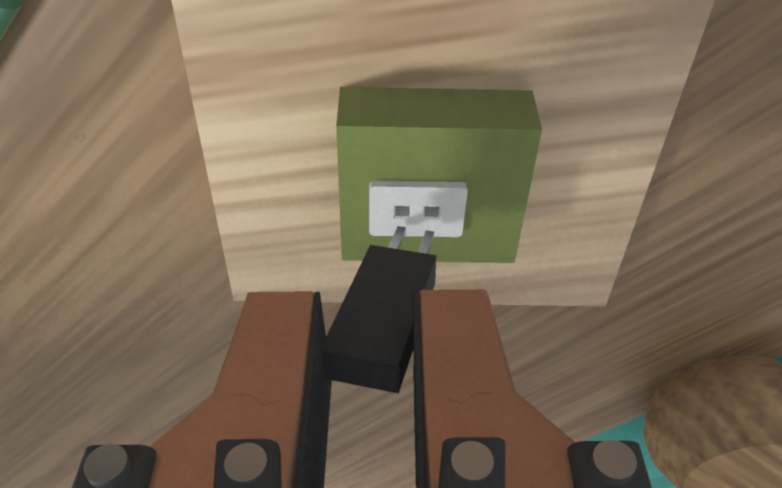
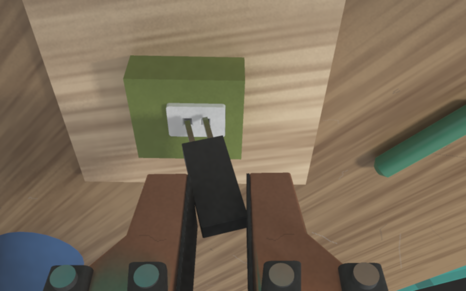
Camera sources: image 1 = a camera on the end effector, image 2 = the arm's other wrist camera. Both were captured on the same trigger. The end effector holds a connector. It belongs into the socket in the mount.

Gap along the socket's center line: 2.2 mm
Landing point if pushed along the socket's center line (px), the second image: (196, 115)
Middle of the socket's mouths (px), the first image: (417, 212)

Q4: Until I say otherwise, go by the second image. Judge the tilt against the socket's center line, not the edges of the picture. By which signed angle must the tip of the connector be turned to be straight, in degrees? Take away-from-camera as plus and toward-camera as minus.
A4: +6.1°

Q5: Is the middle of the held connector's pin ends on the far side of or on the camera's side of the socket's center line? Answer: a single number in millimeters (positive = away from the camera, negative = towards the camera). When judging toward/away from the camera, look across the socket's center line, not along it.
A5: -2.6
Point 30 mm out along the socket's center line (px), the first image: (421, 352)

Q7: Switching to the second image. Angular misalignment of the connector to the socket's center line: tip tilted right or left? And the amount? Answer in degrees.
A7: 15.6° left
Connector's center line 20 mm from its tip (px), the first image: (386, 305)
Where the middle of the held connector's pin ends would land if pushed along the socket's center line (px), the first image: (415, 223)
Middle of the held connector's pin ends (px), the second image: (196, 120)

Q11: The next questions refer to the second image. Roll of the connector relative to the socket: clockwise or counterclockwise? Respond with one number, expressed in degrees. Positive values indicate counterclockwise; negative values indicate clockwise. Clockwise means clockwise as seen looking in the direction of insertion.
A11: +2.3
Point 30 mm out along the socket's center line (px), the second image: (188, 205)
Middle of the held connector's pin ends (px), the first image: (415, 232)
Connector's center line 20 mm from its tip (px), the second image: (211, 178)

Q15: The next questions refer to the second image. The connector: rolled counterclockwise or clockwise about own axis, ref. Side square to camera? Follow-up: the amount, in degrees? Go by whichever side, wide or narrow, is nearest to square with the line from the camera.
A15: 5.8° clockwise
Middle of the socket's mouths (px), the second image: (196, 122)
